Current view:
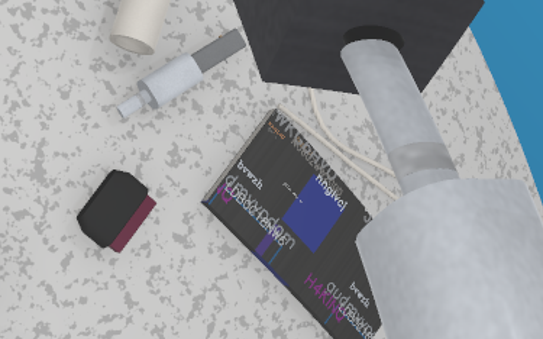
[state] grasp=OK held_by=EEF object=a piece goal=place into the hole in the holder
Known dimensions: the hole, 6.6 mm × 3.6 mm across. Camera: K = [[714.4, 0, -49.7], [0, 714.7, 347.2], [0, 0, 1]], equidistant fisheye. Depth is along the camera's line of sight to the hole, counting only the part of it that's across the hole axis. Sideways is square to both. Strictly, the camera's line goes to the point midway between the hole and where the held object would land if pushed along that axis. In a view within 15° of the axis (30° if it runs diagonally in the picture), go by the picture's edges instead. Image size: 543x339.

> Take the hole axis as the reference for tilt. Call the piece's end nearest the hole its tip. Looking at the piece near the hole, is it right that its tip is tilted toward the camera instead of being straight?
Yes
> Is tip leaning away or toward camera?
toward
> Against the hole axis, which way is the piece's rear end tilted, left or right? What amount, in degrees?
right, 3°
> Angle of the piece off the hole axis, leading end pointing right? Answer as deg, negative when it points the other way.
-3
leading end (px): [369, 51]
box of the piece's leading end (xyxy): [339, 38, 396, 63]
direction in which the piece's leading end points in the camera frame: [-0.13, -0.94, 0.31]
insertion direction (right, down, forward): [0.00, -0.93, 0.38]
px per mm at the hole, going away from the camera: 7.3
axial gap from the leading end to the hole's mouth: 2 mm
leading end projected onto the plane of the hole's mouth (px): [363, 38]
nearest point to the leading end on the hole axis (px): [380, 52]
